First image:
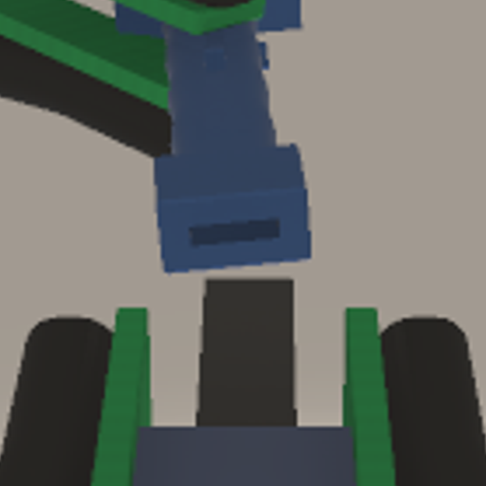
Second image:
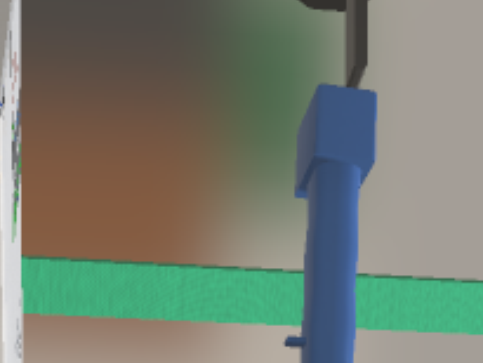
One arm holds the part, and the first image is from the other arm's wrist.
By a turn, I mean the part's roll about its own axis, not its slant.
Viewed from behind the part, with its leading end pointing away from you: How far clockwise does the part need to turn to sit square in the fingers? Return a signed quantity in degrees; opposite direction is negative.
-12.6
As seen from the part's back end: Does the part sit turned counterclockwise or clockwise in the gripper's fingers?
Clockwise
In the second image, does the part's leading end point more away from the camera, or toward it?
Away
